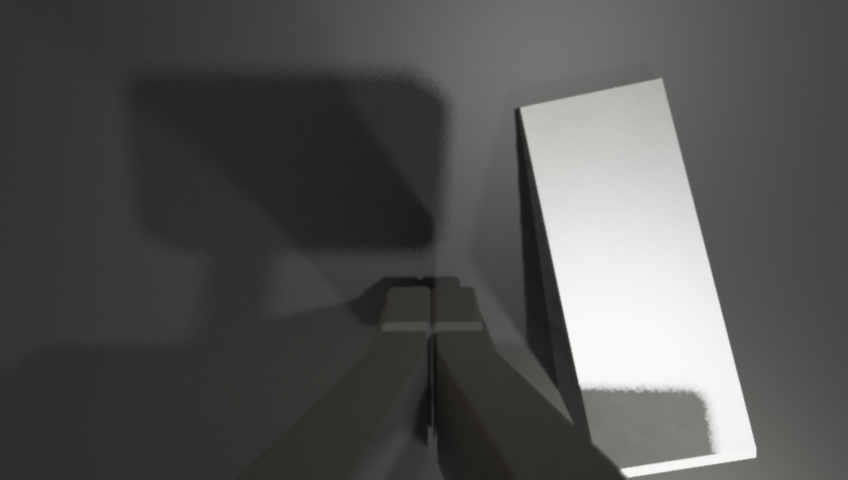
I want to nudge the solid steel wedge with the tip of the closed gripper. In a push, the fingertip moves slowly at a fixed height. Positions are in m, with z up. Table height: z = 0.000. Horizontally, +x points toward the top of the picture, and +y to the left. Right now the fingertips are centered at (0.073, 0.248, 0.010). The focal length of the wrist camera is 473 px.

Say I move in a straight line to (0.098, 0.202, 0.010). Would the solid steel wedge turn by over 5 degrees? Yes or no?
Yes

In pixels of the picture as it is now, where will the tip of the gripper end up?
(650, 236)

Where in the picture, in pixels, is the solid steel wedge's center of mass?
(624, 305)

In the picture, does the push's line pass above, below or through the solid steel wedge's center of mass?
Above it

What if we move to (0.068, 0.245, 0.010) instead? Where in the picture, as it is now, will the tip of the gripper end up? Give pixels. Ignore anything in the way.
(446, 360)
